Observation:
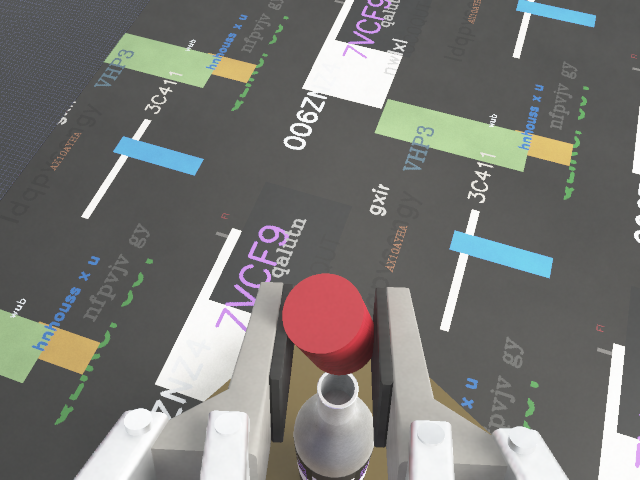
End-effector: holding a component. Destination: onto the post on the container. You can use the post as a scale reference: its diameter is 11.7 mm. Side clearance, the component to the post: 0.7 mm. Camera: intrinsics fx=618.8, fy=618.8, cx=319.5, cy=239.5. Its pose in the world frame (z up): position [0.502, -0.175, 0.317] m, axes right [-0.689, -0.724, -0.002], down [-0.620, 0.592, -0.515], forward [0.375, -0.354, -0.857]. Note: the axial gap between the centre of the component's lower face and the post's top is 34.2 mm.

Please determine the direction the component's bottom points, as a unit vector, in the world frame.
[-0.06, -0.23, -0.97]

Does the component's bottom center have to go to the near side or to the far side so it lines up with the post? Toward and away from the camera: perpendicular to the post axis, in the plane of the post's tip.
Near side

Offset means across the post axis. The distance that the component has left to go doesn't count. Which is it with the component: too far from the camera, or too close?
Too far from the camera, 0.8 mm.

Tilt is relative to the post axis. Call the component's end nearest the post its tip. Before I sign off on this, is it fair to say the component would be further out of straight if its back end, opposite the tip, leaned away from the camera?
No

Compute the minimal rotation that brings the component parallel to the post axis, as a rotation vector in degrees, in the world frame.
[13, -4, 0]

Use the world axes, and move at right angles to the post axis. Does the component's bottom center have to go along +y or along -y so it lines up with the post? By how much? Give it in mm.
0.6 mm +y

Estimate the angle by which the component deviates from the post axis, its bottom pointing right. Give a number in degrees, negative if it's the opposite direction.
12

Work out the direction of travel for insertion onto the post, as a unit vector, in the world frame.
[0.00, 0.00, -1.00]

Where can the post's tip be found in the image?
[337, 388]

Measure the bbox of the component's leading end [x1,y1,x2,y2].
[306, 304, 377, 375]

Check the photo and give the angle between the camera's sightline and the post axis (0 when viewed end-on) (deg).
18

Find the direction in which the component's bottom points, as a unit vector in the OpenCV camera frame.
[0.21, 0.40, 0.89]

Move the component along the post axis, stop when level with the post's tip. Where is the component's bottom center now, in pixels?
[337, 385]

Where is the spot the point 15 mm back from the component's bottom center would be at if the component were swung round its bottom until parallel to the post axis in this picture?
[343, 312]
